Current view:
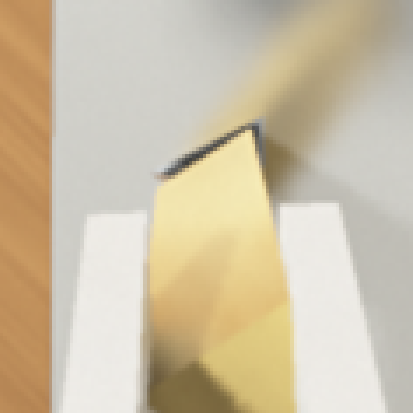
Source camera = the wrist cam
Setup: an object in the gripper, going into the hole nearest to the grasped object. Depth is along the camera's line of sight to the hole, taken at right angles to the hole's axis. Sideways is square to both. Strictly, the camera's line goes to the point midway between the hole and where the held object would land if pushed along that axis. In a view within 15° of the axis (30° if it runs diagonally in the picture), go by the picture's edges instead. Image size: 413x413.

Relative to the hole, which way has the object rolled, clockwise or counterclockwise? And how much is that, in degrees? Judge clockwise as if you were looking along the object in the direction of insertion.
counterclockwise, 4°
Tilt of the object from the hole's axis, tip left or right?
left
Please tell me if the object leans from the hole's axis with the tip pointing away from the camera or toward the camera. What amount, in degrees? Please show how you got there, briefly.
Tip at (221, 184)
50 mm back along its center line: (230, 281)
If it were straight, that would be at (133, 348)
The difference has a component of 101.1 px toward the camera
At about 10.98 px/mm, that's 101.1 / 10.98 = 9.2 mm
Its rear end leans asin(9.2 / 50) = 11° that way, so its tip points away from the camera
So: away, 11°
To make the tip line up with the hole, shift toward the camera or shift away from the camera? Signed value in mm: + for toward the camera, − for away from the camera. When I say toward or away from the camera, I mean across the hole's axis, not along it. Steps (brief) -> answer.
Tip at (221, 184), hole at (224, 177)
Gap along the axis ≈ 3.0 mm
Pushed straight in, it lands at (225, 177)
Its miss has a component of 0.7 px toward the camera
Scale that way ≈ 8.36 px/mm
Offset = 0.7 / 8.36 = 0.1 mm
So: -0.1
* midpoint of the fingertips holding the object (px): (219, 334)
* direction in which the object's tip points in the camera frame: [-0.03, -0.06, 1.00]
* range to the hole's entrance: 20.7 cm
